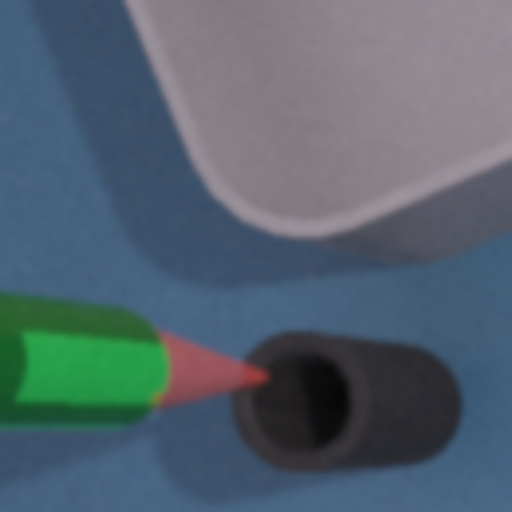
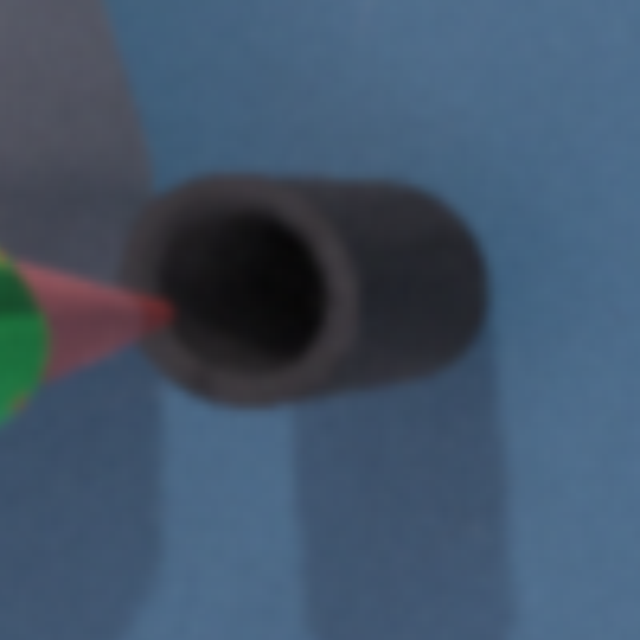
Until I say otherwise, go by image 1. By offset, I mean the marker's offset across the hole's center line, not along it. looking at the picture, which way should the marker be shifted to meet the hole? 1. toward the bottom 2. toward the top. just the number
1
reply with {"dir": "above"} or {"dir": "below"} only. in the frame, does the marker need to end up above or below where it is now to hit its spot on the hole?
{"dir": "below"}
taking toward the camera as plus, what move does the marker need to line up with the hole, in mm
+2.6 mm
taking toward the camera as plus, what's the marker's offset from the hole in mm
-2.6 mm
